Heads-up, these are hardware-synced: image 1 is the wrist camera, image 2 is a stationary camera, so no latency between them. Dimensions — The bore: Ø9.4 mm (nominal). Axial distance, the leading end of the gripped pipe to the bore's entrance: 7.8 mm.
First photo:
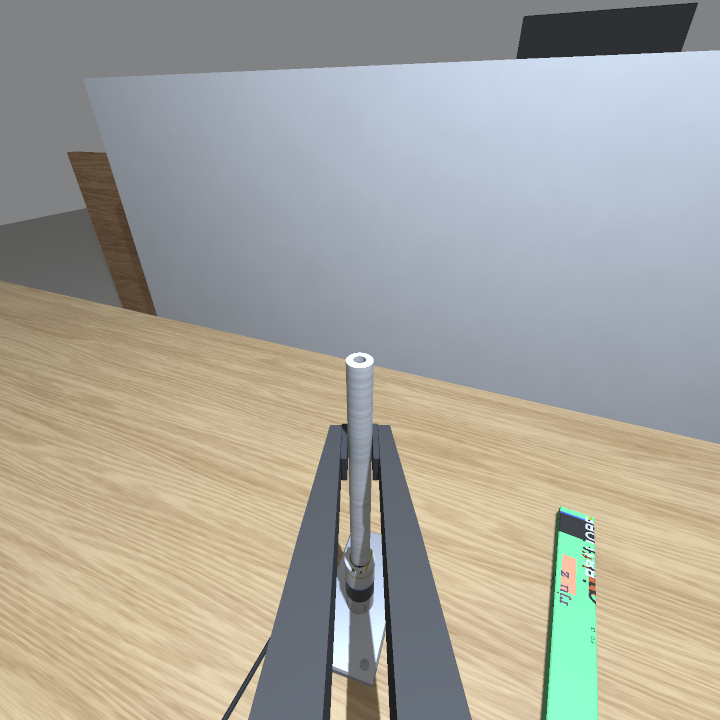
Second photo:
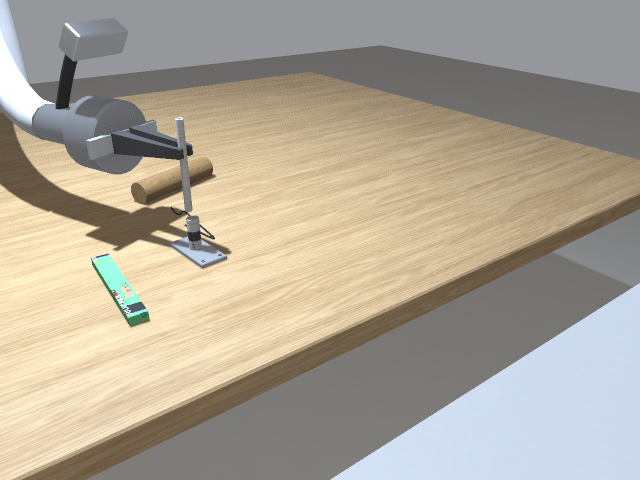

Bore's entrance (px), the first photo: [359, 557]
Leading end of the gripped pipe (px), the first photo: [360, 556]
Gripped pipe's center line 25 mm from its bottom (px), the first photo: [360, 521]
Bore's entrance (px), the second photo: [192, 217]
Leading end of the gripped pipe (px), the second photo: [188, 210]
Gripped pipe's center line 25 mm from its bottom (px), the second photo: [186, 189]
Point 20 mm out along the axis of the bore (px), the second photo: [190, 201]
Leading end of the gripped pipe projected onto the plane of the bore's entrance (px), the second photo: [189, 217]
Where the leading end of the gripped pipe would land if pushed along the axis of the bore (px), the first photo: [360, 566]

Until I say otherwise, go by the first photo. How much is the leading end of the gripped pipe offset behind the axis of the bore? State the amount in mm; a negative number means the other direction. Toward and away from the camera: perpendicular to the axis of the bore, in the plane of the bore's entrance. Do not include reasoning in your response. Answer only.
-4.2

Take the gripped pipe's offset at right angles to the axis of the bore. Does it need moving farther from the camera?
Yes.

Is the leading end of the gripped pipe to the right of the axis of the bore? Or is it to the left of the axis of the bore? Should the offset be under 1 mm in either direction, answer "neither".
neither

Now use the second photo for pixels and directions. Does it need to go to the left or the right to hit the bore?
right

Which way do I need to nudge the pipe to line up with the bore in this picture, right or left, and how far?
Right, 3.2 mm
